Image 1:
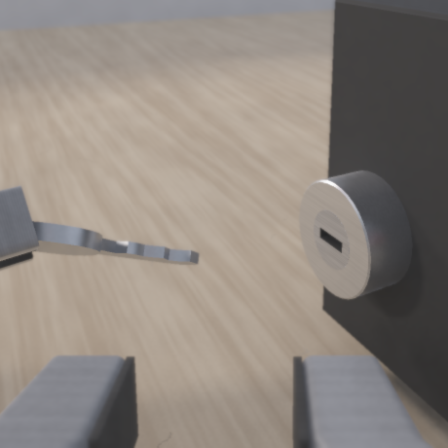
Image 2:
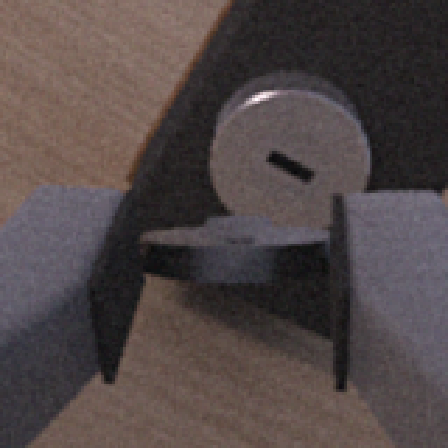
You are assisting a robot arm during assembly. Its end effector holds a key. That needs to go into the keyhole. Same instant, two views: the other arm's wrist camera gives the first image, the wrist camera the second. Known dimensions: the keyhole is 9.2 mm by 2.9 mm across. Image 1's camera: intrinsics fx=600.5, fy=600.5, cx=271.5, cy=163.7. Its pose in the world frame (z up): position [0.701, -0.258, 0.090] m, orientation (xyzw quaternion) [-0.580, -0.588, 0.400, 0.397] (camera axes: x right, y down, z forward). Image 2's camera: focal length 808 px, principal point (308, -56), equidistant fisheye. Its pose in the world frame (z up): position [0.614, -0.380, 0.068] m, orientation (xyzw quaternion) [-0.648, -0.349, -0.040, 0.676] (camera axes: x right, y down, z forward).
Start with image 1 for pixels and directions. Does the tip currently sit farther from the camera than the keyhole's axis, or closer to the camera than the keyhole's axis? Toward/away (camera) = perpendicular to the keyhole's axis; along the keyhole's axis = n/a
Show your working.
Image 1: tip at (196, 259), keyhole at (330, 240)
Image 2: tip at (240, 224), keyhole at (290, 166)
Let g be the gap along the axis, d the offset away from image 1's camera, and s the offset downward in image 1
s ≈ -4.3 mm
In image 1 it looks 30.9 mm out along the axis: 0.85 g + 0.52 d + 0.01 s = 30.9
In image 2 it looks -7.7 mm across the axis (right is positive): -1.0 d - 0.03 s = -7.7
Solving: g = 31.6 mm, d = 7.8 mm
Answer: Farther
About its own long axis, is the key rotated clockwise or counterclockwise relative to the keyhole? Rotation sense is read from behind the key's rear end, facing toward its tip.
Counterclockwise
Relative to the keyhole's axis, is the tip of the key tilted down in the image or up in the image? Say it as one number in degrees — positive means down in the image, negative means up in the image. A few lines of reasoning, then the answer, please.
Tip at (196, 259)
30 mm back along its center line: (62, 240)
If it were straight, that would be at (62, 296)
The difference has a component of 53.3 px up in the image
At about 4.81 px/mm, that's 53.3 / 4.81 = 11.1 mm
Its rear end leans asin(11.1 / 30) = 22° that way, so its tip points down in the image
Answer: 22
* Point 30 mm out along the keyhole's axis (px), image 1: (218, 272)
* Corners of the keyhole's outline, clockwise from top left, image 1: (320, 227), (342, 242), (341, 253), (319, 237)
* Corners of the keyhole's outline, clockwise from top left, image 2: (272, 148), (316, 172), (307, 184), (264, 160)
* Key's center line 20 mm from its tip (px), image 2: (239, 238)
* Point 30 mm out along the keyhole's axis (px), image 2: (295, 243)
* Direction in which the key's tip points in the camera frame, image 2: [-0.08, 0.25, 0.96]
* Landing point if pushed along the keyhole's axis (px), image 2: (246, 146)
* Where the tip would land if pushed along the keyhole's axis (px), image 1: (310, 227)
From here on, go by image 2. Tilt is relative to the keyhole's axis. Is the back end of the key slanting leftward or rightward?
It slants rightward.
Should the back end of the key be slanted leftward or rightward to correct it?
It should be slanted leftward.
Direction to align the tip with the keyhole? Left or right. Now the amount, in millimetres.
8.0 mm right
